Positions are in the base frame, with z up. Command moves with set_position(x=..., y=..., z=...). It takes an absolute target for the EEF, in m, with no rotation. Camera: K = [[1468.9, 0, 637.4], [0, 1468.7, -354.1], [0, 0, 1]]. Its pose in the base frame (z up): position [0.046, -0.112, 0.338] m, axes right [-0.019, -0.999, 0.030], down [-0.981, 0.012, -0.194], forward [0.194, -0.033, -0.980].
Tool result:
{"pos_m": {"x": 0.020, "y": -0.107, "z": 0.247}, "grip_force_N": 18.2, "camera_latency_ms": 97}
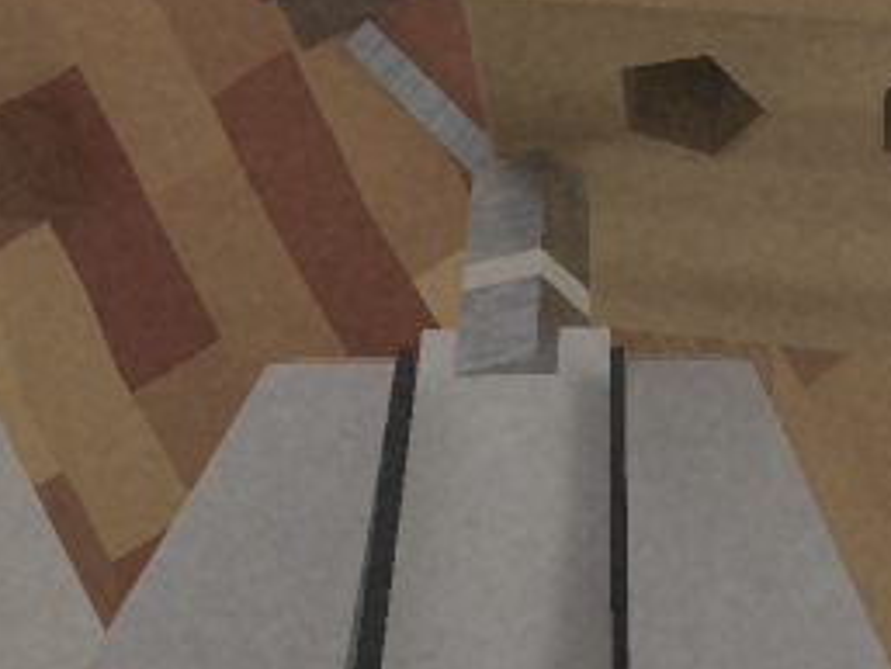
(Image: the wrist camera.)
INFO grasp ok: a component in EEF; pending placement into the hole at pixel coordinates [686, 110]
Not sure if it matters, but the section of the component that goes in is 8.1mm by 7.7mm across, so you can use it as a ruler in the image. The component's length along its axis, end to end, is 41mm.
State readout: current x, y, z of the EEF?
{"x": 0.020, "y": -0.107, "z": 0.247}
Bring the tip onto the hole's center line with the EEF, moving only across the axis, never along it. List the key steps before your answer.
Now at {"x": 0.020, "y": -0.107, "z": 0.247}
Move by {"x": 0.005, "y": -0.010, "z": 0.008}
x: 0.020 + 0.005 = 0.025
y: -0.107 - 0.010 = -0.117
z: 0.247 + 0.008 = 0.255
=> set_position(x=0.025, y=-0.117, z=0.255)
